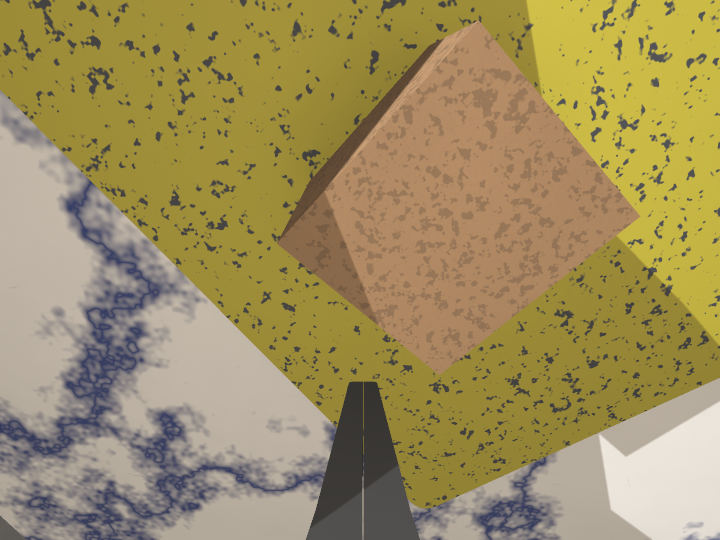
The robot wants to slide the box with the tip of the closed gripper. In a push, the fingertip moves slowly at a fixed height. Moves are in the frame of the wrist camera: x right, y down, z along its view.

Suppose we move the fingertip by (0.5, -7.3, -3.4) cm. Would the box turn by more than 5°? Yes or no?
Yes

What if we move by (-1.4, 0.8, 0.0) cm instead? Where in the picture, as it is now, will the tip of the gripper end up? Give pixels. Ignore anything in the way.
(330, 409)

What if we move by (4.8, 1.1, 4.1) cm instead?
(455, 388)

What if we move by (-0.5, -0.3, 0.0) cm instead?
(352, 383)

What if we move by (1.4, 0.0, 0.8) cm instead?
(394, 384)
